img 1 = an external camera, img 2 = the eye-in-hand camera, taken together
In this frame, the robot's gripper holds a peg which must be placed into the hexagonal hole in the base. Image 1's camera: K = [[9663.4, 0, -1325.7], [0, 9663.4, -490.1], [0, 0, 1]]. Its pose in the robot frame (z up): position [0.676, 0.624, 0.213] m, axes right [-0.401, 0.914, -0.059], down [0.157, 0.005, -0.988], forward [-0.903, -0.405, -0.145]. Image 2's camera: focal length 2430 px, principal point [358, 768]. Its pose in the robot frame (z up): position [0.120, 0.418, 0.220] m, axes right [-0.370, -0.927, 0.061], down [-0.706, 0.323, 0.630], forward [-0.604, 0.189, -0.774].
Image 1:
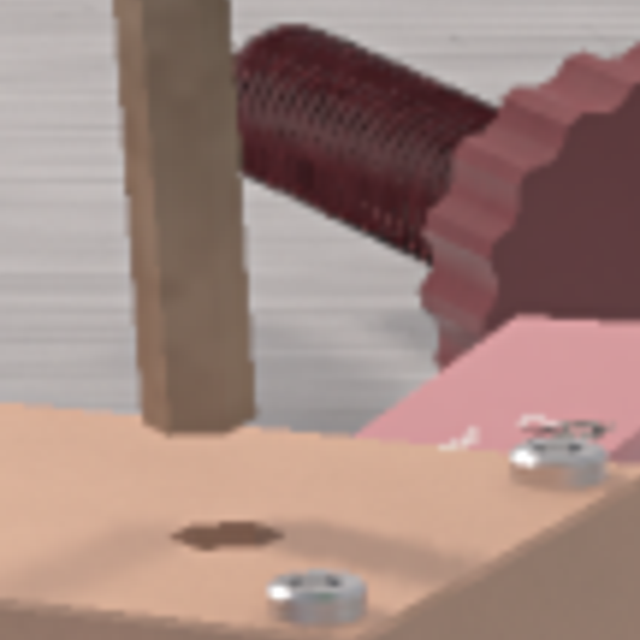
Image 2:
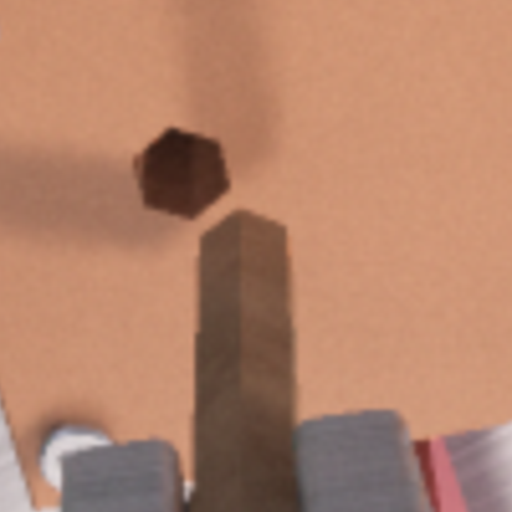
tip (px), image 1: [199, 420]
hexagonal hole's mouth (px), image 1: [227, 535]
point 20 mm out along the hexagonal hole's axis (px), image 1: [216, 252]
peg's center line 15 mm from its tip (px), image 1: [185, 213]
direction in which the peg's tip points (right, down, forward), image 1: [0.10, 0.97, 0.21]
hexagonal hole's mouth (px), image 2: [181, 174]
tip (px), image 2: [246, 254]
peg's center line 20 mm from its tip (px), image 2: [247, 366]
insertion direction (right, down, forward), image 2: [-0.06, -0.63, 0.77]
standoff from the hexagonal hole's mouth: 6.8 mm
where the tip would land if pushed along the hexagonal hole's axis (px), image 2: [244, 215]
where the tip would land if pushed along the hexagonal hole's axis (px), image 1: [202, 514]
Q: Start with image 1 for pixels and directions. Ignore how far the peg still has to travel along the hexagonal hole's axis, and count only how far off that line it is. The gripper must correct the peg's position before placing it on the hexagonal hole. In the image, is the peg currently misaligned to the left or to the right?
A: To the left
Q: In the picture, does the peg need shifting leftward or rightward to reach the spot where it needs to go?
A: It needs shifting rightward.
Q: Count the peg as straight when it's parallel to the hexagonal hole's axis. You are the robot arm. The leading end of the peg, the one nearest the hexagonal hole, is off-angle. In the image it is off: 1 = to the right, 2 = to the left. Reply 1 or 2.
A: 1
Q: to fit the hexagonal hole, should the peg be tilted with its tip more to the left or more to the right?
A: left
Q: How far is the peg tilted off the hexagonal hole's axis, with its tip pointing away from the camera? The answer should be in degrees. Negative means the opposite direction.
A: 4
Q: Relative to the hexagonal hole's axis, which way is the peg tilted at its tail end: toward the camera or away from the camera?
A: toward
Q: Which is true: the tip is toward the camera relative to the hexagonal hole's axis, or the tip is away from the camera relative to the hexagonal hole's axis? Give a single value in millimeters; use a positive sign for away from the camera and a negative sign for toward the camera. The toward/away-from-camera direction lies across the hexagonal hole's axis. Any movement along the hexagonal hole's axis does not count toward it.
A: 5.9
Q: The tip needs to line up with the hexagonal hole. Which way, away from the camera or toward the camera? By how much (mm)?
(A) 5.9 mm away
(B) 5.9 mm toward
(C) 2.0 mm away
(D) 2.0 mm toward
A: B
